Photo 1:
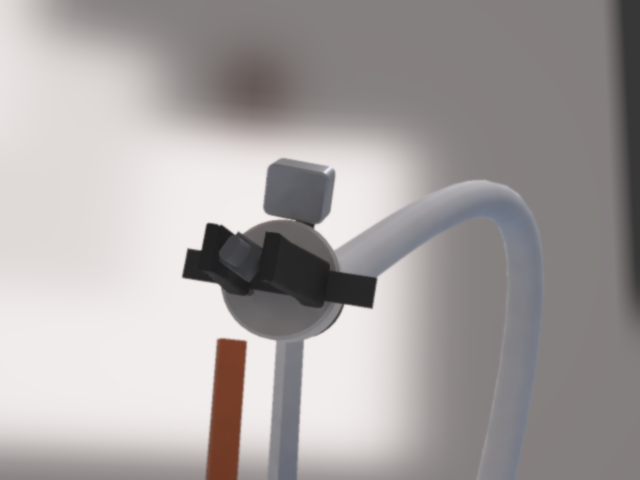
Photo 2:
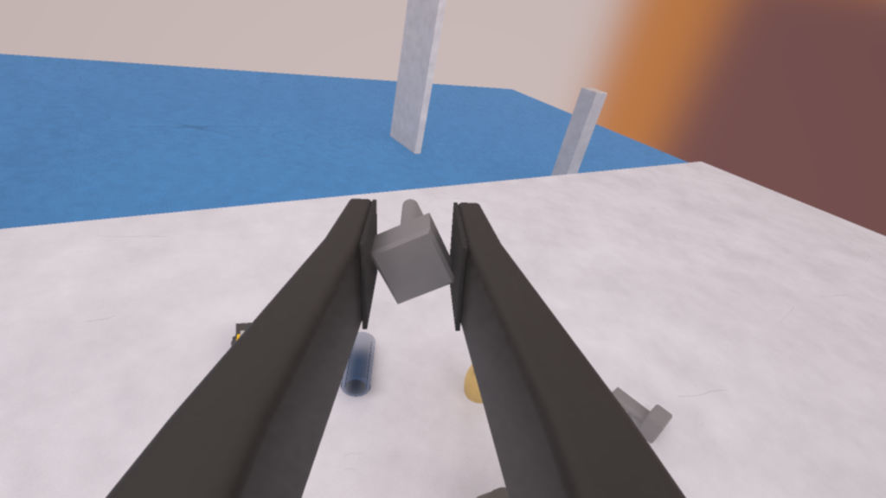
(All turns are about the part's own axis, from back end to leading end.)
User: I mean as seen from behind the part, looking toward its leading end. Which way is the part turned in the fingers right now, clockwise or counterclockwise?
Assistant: counterclockwise
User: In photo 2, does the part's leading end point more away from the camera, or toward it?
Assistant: away
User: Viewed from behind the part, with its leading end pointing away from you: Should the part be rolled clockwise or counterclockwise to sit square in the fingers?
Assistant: clockwise
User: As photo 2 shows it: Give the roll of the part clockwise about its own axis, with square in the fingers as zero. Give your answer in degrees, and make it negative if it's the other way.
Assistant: -26
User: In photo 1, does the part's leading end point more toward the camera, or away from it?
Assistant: toward
